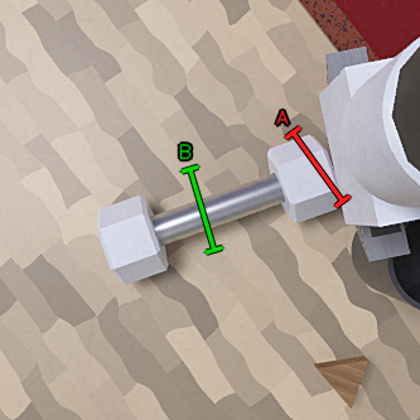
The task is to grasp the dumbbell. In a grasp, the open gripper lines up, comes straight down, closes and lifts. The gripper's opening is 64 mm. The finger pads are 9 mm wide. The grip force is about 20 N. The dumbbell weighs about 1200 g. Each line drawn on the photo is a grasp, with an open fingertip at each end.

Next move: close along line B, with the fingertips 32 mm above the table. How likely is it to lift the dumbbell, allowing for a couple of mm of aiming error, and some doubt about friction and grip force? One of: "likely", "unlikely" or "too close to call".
unlikely
